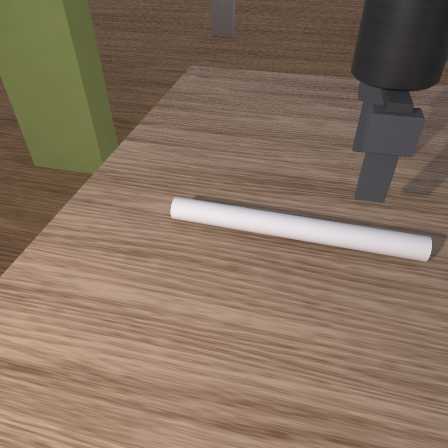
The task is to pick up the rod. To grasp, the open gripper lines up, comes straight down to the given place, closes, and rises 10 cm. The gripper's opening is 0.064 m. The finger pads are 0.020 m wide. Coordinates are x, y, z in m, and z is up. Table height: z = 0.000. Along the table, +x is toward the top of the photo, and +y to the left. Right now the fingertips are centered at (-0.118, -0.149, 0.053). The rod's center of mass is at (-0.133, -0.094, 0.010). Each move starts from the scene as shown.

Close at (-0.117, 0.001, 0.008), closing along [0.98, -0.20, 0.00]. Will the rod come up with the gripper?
Yes.

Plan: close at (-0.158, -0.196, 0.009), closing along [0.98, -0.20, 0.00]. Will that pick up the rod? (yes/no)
yes

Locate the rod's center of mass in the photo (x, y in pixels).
(292, 227)

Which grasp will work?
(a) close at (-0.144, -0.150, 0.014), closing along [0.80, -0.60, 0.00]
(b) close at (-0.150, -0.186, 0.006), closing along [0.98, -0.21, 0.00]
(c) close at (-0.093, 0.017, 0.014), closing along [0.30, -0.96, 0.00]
(b)

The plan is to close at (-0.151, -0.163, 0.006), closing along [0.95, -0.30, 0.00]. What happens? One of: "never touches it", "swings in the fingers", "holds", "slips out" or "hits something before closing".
holds
